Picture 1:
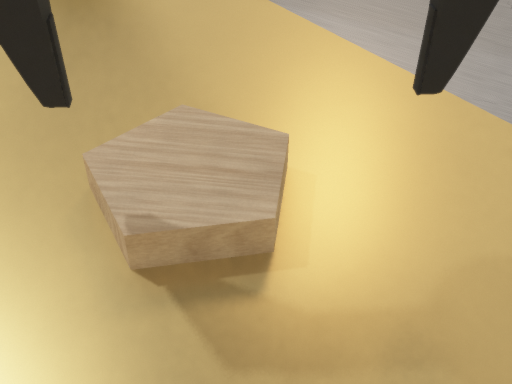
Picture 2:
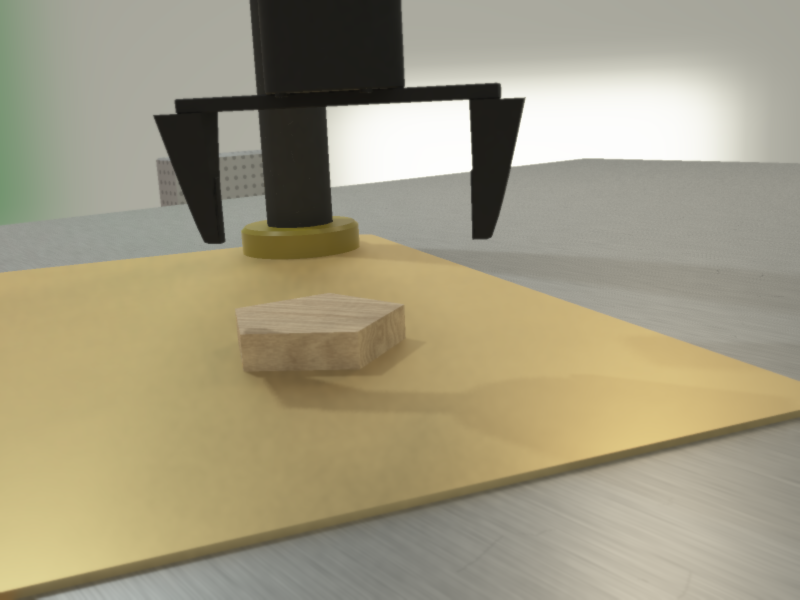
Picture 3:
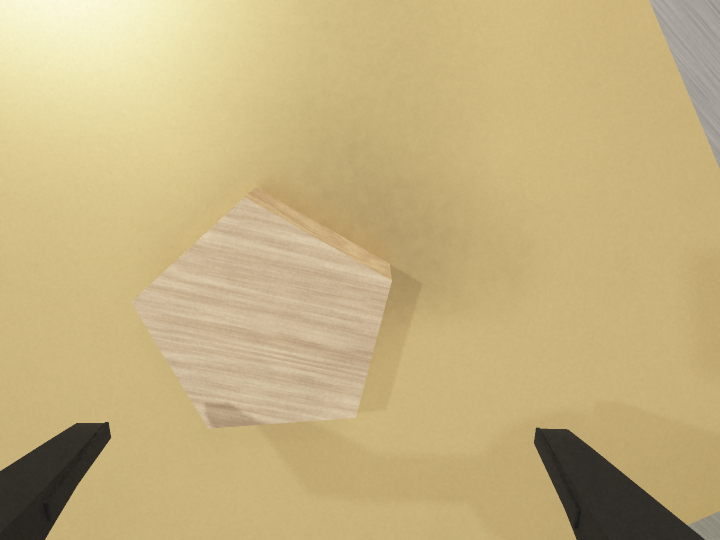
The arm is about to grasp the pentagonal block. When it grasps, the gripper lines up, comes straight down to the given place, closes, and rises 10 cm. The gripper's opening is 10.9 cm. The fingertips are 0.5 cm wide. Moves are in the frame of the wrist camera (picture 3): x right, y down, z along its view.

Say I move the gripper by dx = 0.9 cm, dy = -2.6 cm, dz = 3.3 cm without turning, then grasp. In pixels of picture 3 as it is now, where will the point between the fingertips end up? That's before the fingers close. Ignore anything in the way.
(358, 318)

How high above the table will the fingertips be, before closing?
1.1 cm

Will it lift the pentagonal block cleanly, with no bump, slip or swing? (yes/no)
no
